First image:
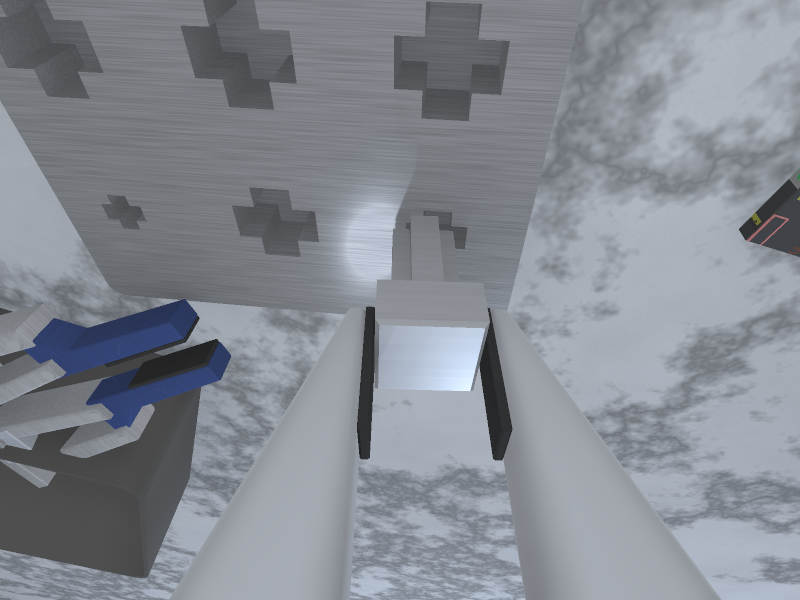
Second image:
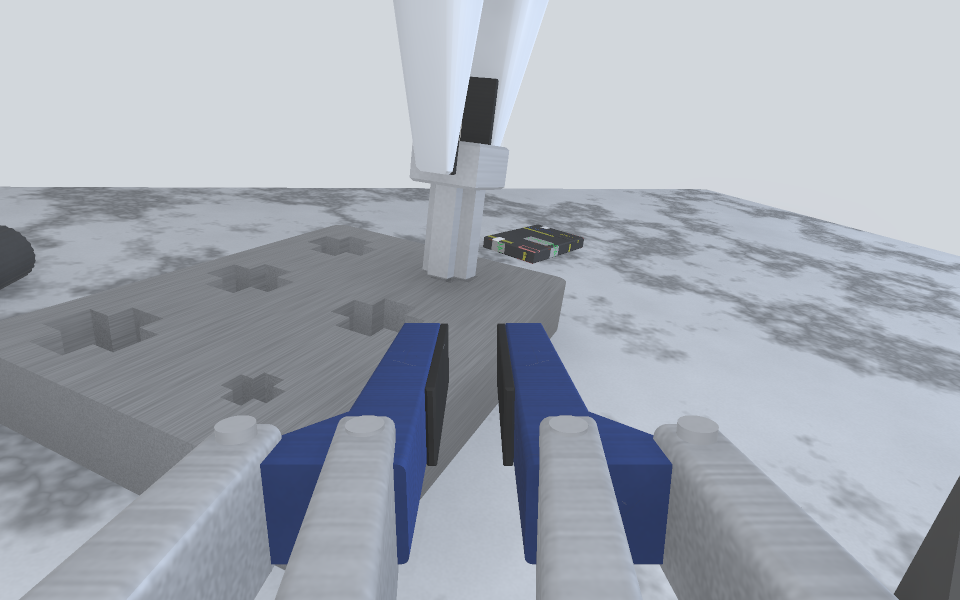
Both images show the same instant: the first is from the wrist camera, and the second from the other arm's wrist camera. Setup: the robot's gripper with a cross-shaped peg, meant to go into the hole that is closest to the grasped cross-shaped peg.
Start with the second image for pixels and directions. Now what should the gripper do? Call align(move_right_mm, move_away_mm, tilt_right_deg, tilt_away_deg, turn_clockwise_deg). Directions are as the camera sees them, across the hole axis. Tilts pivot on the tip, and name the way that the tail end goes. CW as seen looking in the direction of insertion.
align(1.0, 4.0, -1, -6, -2)

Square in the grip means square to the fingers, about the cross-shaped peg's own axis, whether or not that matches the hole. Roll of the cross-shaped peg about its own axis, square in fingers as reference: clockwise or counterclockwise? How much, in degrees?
Clockwise, 1.8°
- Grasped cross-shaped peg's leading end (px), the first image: (422, 239)
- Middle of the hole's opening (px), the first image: (435, 236)
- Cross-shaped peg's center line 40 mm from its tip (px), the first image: (426, 338)
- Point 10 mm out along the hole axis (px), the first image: (433, 257)
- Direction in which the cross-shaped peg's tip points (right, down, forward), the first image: [0.00, -0.69, 0.72]
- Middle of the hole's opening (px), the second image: (451, 273)
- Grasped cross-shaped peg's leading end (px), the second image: (448, 274)
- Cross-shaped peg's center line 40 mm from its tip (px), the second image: (460, 162)
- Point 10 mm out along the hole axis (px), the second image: (454, 248)
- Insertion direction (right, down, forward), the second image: [-0.11, 0.92, 0.38]
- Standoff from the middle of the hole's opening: 1 mm
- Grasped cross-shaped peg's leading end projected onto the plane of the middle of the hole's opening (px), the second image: (448, 277)
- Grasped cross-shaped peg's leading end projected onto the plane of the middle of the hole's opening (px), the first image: (422, 237)
